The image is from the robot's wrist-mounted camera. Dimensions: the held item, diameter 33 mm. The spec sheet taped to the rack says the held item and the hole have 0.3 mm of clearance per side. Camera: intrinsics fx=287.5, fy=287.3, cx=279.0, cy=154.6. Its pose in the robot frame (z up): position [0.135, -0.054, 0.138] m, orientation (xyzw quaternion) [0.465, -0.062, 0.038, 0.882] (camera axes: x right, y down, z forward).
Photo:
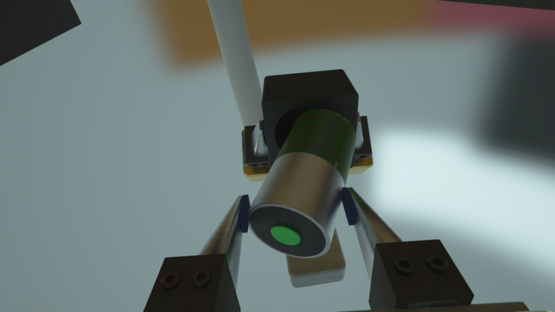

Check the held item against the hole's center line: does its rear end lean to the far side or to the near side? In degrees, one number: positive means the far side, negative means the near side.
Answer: 3

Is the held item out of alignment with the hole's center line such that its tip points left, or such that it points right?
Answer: Right

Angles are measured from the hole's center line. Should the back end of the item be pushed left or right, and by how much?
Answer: Right, 22°

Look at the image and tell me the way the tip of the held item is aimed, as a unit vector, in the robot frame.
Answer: [0.36, -0.93, -0.09]

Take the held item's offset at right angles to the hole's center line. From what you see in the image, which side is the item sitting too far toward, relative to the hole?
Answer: The right

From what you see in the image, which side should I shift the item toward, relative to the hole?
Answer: The left

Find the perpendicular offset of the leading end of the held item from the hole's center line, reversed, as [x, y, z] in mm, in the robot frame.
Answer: [-9.4, 0.0, 1.2]

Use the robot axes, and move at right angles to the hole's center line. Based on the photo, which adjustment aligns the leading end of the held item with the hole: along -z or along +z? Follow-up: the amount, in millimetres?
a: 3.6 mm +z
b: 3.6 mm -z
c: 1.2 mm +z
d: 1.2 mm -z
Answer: c

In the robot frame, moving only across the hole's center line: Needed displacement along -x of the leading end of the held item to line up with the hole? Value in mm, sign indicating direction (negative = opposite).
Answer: 9.4
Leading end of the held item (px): (324, 135)
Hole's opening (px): (305, 134)
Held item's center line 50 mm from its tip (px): (295, 210)
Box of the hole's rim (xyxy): [274, 105, 336, 159]
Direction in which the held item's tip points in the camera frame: [0.34, -0.64, 0.69]
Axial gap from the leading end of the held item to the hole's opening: 6.1 mm
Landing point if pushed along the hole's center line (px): (322, 130)
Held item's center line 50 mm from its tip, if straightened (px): (342, 203)
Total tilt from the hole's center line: 22°
